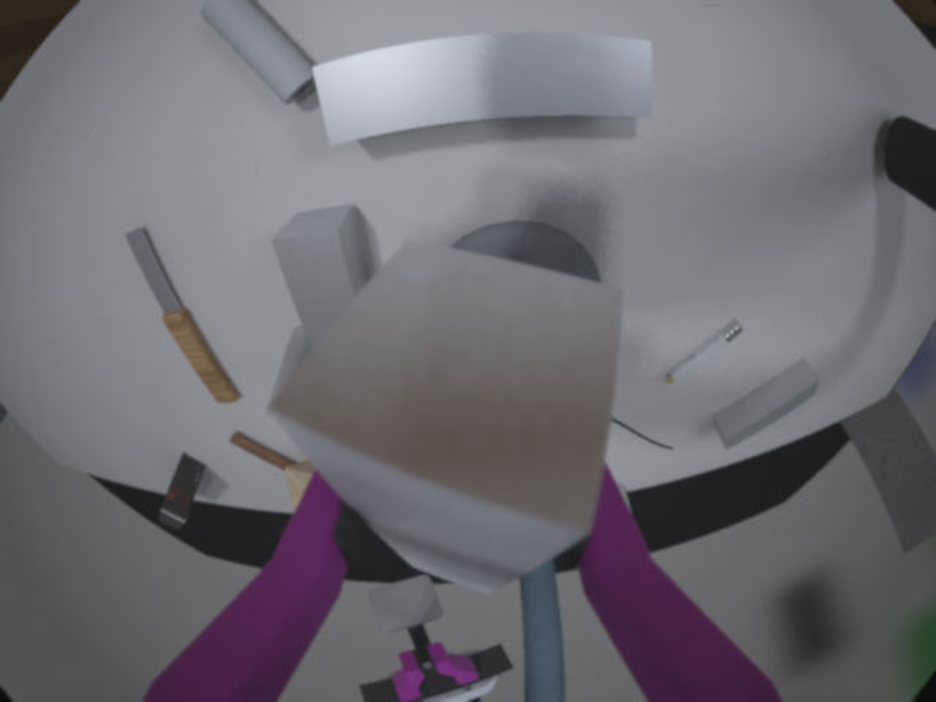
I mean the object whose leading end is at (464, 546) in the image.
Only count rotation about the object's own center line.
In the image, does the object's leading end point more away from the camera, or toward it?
away
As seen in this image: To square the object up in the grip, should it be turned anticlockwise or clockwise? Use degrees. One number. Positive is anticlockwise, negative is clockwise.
+21
